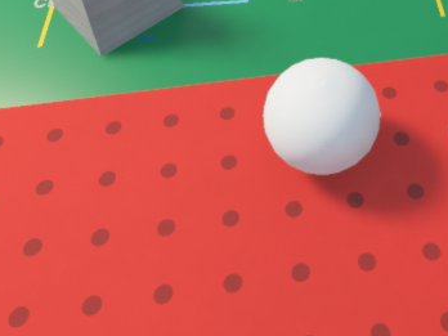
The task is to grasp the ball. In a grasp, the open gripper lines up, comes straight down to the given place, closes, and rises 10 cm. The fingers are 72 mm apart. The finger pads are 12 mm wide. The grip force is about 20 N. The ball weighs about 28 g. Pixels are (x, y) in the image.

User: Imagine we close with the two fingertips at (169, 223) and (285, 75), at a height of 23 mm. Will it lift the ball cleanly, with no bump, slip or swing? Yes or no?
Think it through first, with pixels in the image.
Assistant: Way in: a finger hits the ball at (295, 66).
Answer: No
